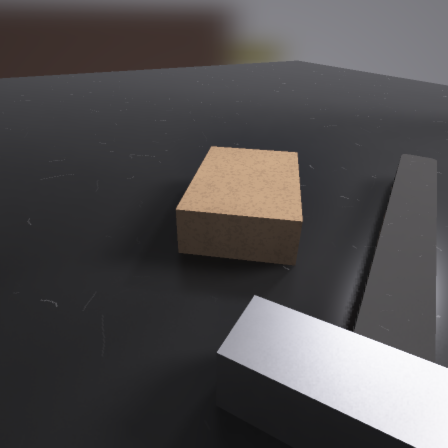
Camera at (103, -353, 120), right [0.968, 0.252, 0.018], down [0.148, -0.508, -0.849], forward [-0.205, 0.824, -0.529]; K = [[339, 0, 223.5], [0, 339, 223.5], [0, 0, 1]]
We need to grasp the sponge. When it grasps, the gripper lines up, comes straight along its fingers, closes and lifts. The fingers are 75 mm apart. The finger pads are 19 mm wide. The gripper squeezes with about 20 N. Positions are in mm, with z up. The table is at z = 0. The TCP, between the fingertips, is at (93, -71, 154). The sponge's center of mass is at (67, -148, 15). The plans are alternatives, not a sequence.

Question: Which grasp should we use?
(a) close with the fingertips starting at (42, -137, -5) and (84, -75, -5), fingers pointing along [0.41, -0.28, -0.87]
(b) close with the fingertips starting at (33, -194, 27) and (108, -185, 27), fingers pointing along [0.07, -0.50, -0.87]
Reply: (b)

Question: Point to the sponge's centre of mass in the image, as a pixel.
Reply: (246, 195)

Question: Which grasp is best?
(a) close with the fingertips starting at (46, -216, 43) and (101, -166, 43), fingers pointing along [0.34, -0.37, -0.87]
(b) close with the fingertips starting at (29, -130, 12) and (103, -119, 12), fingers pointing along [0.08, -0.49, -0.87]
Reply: (b)

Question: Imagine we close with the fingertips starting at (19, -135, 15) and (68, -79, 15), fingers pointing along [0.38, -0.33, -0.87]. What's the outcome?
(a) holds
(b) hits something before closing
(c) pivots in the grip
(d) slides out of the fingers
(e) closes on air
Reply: d

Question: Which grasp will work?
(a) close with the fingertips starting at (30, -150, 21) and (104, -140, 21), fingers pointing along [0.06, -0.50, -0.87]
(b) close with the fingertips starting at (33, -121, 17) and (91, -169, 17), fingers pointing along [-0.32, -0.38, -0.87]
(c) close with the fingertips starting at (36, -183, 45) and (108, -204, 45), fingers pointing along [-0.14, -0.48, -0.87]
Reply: (a)

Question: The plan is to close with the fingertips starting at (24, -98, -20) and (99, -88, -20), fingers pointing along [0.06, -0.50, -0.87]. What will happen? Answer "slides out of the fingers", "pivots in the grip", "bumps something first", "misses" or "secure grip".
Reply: bumps something first
